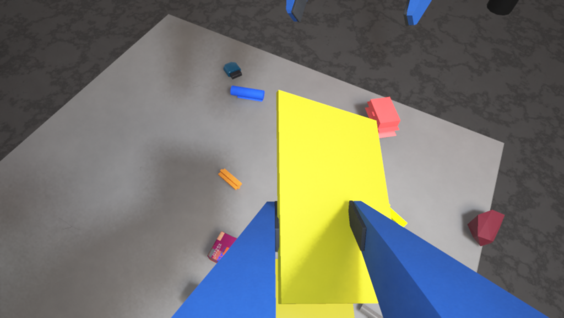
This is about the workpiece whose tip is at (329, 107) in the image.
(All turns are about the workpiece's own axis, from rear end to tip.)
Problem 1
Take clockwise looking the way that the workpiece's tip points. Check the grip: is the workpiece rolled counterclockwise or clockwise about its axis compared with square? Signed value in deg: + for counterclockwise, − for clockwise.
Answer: -27

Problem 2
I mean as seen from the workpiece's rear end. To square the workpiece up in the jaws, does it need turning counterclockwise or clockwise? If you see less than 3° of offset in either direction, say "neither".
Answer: Counterclockwise
